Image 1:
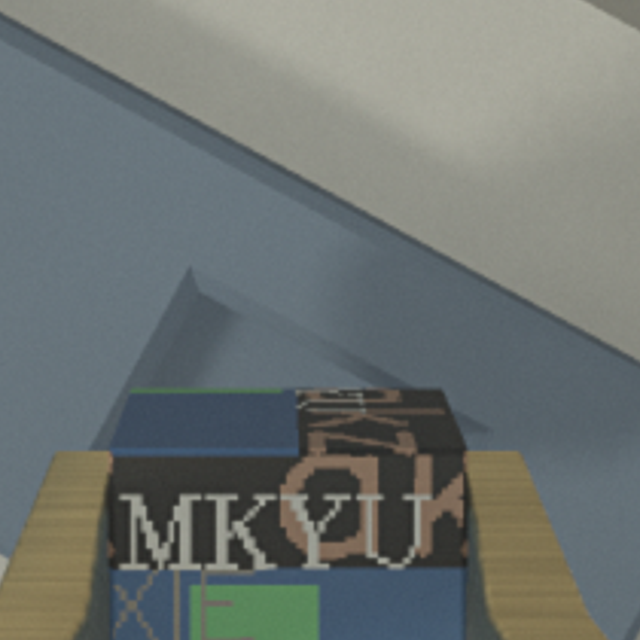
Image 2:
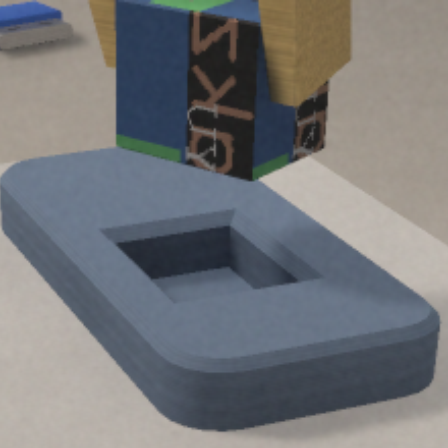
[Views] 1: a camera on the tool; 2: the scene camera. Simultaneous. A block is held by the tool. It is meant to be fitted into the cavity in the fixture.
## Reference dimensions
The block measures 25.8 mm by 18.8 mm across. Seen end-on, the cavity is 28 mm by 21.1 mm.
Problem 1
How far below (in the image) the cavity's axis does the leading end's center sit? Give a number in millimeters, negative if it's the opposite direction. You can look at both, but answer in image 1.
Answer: -1.3
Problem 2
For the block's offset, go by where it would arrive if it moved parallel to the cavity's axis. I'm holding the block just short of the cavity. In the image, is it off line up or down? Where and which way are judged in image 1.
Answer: up
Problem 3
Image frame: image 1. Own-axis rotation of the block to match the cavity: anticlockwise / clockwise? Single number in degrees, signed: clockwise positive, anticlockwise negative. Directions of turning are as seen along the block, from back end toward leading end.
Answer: +29
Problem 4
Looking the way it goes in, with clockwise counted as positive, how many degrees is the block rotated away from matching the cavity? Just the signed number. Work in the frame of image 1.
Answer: -29
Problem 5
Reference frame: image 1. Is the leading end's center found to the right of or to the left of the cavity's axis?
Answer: Right
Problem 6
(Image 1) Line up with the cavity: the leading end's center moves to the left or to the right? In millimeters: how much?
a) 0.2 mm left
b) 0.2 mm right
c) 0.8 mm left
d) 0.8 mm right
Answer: c
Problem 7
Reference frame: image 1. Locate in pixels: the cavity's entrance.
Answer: [277, 466]
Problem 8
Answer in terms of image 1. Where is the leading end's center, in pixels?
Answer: [286, 498]
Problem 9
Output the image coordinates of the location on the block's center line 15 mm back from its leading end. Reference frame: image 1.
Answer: [287, 549]
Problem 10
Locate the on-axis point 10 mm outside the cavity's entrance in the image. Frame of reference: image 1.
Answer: [277, 493]
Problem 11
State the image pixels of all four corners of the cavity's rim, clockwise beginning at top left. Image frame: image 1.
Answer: [198, 294], [465, 439], [355, 636], [89, 493]
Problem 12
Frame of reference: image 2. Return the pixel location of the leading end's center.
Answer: [219, 148]
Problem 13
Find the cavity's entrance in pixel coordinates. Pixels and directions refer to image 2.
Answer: [207, 252]
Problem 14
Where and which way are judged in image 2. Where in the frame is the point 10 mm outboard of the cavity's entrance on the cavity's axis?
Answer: [209, 192]
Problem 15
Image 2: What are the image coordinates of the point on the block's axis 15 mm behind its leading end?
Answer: [222, 50]
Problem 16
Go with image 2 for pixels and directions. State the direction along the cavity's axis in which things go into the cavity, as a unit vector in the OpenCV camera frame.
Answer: [0.02, 0.85, 0.52]
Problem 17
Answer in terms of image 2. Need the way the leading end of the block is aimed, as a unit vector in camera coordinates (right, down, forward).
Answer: [0.02, 0.85, 0.52]
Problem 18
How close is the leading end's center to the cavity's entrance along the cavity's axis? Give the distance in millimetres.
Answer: 16.8 mm
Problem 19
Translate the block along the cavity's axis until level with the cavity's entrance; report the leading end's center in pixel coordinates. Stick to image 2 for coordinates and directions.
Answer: [216, 251]
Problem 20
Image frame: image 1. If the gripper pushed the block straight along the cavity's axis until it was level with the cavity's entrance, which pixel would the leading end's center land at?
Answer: [285, 452]
